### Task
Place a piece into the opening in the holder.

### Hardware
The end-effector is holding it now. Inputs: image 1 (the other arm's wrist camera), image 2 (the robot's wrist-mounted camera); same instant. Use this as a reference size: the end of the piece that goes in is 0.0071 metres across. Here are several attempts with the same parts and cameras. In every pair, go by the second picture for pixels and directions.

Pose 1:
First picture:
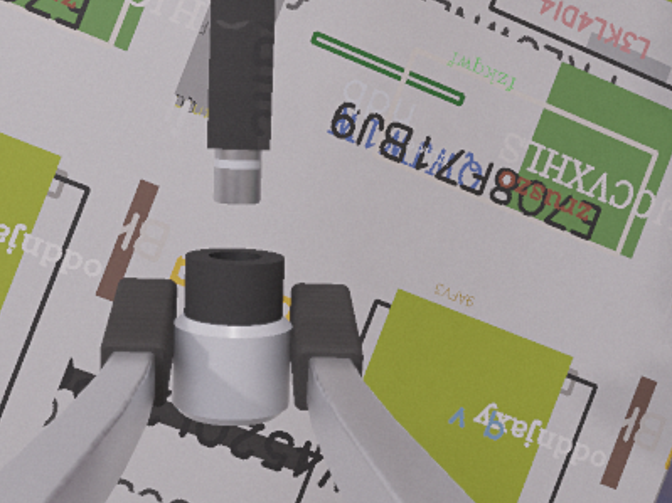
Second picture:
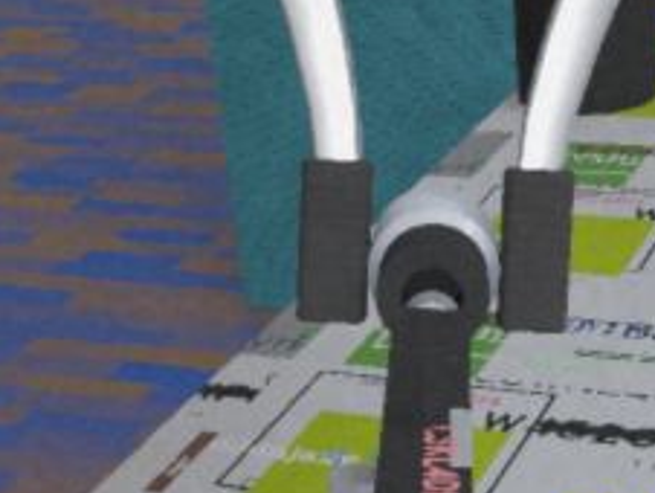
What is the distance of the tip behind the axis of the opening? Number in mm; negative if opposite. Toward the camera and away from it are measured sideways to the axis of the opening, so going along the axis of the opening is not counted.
0.0

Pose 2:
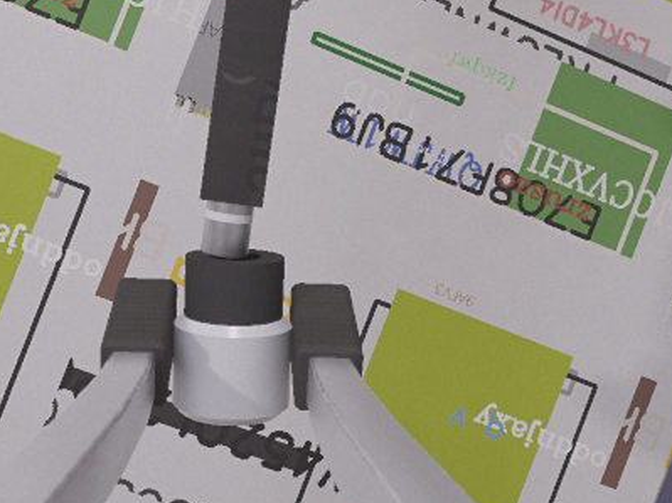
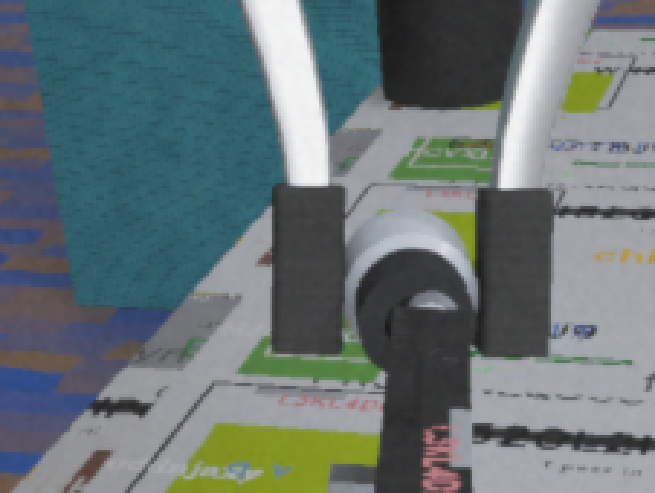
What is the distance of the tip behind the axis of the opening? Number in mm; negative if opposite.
-0.7

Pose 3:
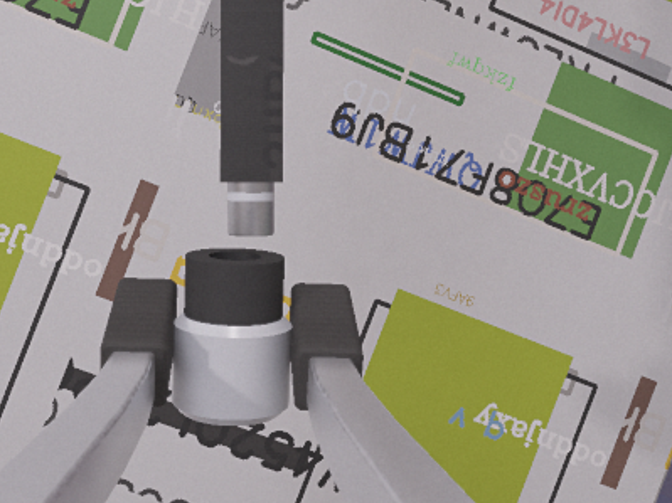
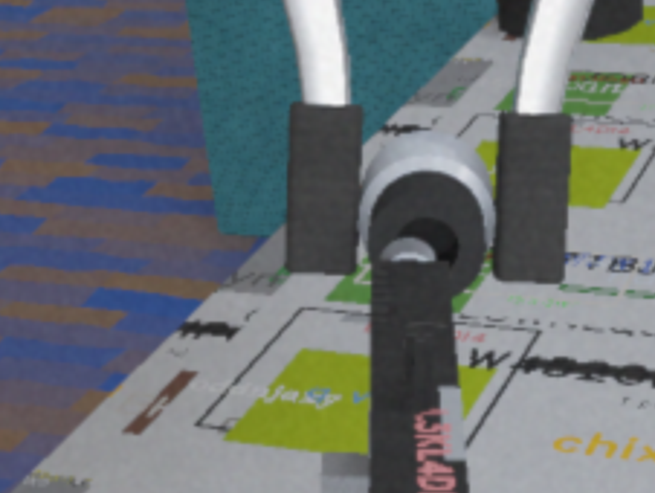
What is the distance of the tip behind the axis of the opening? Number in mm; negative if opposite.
1.0

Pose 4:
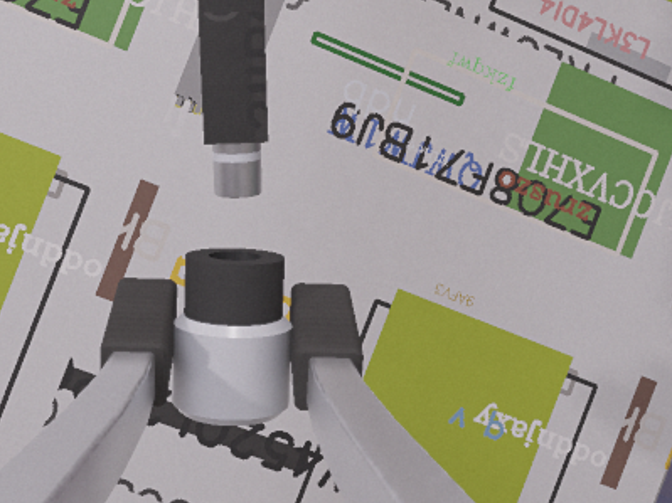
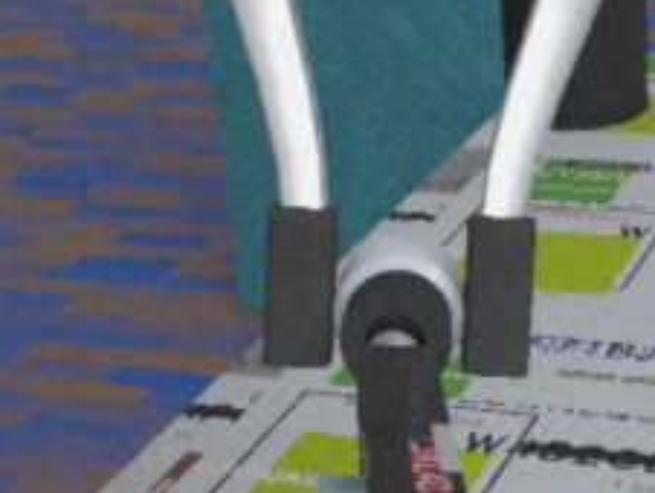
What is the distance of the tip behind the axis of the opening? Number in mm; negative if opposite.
-1.4
